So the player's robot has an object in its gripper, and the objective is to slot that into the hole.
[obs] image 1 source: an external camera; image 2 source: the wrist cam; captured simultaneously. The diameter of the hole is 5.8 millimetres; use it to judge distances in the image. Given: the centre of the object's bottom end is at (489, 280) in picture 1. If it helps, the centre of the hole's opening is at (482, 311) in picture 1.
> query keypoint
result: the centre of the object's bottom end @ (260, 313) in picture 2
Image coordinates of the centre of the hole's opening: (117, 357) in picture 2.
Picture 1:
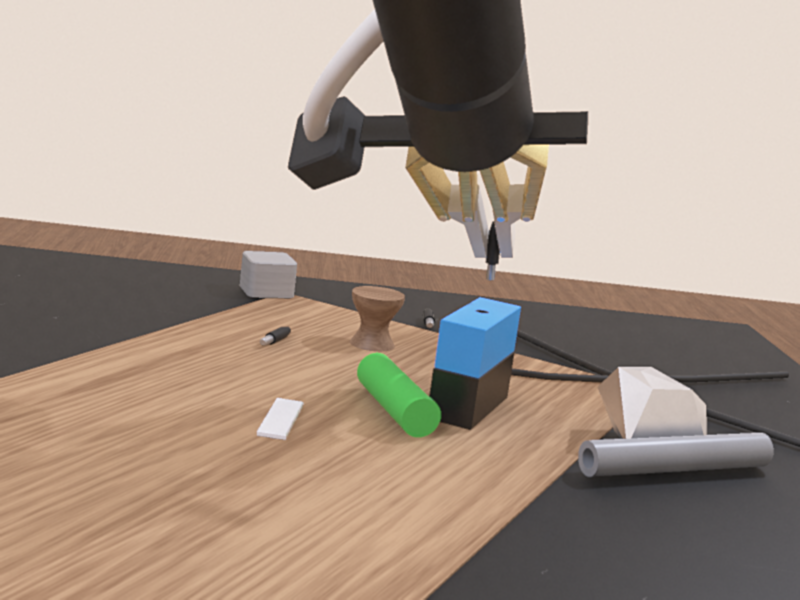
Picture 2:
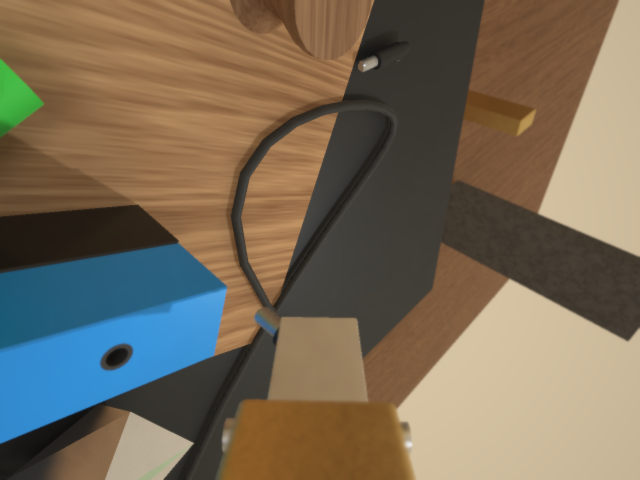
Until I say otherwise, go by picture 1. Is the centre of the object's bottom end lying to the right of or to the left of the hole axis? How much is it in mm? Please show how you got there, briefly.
Tip at (489, 280), hole at (482, 311)
Gap along the axis ≈ 11.1 mm
Pushed straight in, it lands at (487, 297)
Its miss has a component of 3.0 px to the right
Scale that way ≈ 1.63 px/mm
Offset = 3.0 / 1.63 = 1.8 mm
Answer: 1.8 mm right
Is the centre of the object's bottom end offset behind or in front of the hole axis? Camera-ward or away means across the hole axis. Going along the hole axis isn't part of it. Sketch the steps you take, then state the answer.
Picture 1: tip at (489, 280), hole at (482, 311)
Picture 2: tip at (260, 313), hole at (117, 357)
Let g be the gap along the axis, d the offset away from picture 1's camera, and s the offset to the right in picture 1
s ≈ 1.8 mm
In picture 1 it looks 20.2 mm out along the axis: 0.97 g + 0.25 d = 20.2
In picture 2 it looks 37.2 mm across the axis (right is positive): 0.99 d - 0.15 s = 37.2
Solving: g = 11.1 mm, d = 37.8 mm
Answer: Behind
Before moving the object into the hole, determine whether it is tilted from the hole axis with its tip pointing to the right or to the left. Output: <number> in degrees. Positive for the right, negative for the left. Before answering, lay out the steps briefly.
Tip at (489, 280)
30 mm back along its center line: (495, 233)
If it were straight, that would be at (497, 233)
The difference has a component of 1.8 px to the left
At about 1.62 px/mm, that's 1.8 / 1.62 = 1.1 mm
Its rear end leans asin(1.1 / 30) = 2° that way, so its tip points to the right
Answer: 2
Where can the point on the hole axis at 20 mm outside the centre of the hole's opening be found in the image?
(487, 279)
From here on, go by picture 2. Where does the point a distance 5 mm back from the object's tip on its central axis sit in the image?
(270, 322)
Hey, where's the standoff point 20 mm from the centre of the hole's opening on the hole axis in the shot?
(154, 409)
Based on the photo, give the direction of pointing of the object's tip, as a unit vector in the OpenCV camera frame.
[-0.71, -0.43, 0.57]
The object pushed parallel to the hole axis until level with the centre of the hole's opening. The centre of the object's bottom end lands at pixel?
(238, 293)
